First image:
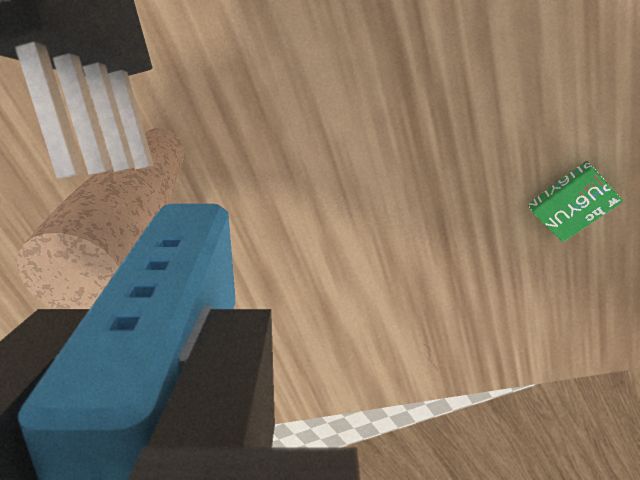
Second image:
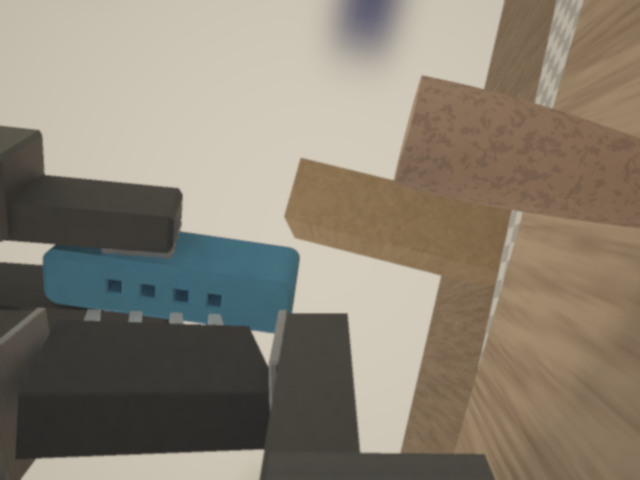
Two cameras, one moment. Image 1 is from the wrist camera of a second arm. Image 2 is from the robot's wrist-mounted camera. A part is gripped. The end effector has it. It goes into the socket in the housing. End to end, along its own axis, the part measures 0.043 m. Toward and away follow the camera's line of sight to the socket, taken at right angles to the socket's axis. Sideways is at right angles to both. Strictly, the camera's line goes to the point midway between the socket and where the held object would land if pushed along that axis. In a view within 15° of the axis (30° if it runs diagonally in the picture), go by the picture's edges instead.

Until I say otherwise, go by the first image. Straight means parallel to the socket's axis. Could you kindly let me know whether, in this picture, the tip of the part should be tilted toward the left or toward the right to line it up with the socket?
The tip should be tilted toward the left.
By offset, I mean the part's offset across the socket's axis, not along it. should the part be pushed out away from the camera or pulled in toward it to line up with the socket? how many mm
pulled in toward the camera, 4 mm
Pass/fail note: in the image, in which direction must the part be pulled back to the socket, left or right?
Right
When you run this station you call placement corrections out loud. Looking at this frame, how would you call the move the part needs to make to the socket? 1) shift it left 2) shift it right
2
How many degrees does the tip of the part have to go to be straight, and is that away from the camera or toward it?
20°, away from the camera
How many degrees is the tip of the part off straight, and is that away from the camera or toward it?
20°, toward the camera
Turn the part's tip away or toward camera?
away
